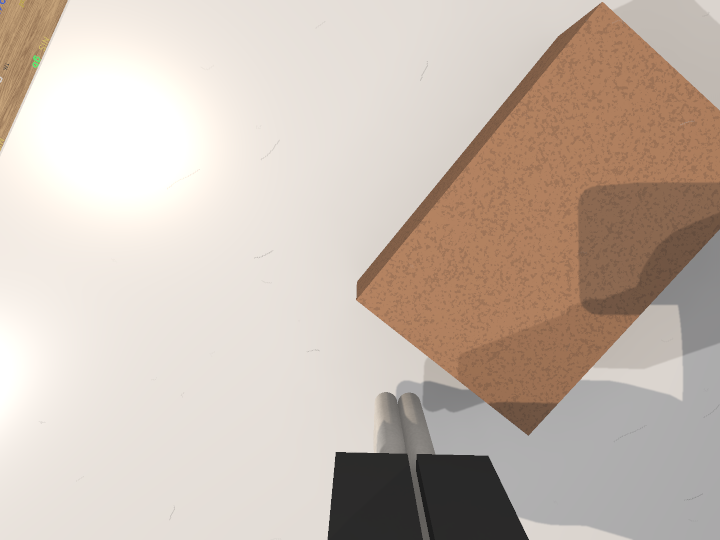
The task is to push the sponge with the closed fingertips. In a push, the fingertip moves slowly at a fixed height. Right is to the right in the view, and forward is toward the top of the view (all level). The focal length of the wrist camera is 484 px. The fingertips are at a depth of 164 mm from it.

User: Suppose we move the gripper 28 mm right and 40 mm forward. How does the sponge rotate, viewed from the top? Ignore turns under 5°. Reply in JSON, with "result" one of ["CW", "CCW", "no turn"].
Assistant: {"result": "no turn"}
